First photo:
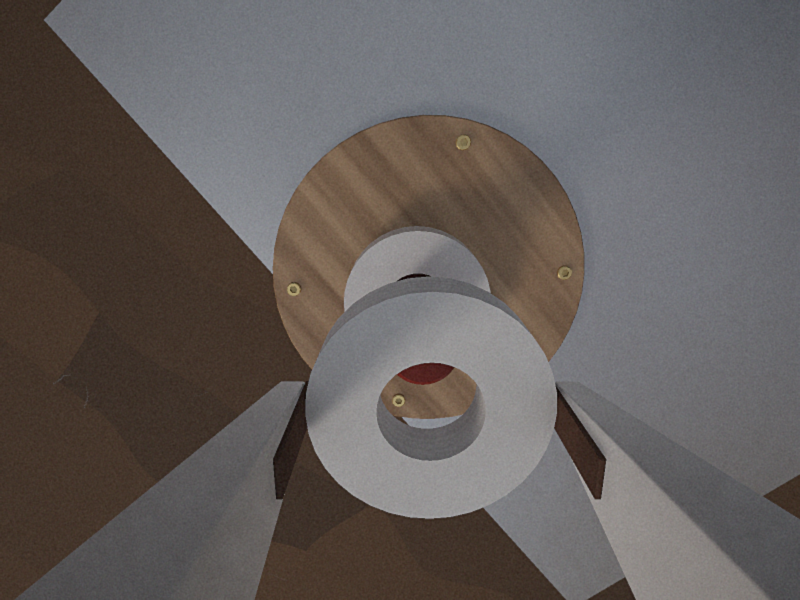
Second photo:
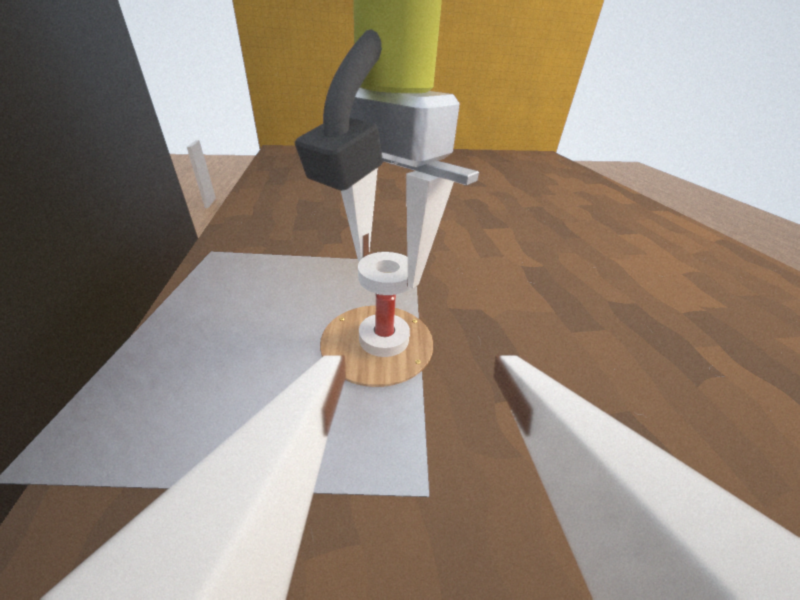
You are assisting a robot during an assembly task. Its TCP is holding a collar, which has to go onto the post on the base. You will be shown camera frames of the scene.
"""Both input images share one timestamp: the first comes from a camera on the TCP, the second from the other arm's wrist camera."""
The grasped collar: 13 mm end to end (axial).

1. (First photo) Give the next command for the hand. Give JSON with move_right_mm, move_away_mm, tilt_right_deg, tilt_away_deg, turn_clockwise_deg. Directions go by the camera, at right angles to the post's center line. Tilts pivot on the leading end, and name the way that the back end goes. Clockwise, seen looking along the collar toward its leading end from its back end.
{"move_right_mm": -0.1, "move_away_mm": -1.0, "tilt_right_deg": 0, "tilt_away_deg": 0, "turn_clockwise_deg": 0}
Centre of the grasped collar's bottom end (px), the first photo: (427, 385)
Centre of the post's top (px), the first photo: (423, 353)
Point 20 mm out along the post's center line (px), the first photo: (427, 388)
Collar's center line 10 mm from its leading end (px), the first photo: (430, 406)
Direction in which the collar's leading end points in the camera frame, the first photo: [0.00, -0.28, 0.96]
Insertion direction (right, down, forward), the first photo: [0.00, -0.28, 0.96]
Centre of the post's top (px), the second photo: (385, 293)
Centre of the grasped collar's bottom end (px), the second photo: (386, 278)
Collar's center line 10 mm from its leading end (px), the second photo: (387, 268)
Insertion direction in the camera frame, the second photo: [-0.06, 0.80, 0.60]
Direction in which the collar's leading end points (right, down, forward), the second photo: [-0.06, 0.80, 0.60]
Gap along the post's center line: 16 mm
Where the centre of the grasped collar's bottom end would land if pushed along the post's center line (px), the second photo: (386, 293)
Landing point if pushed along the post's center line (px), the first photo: (424, 357)
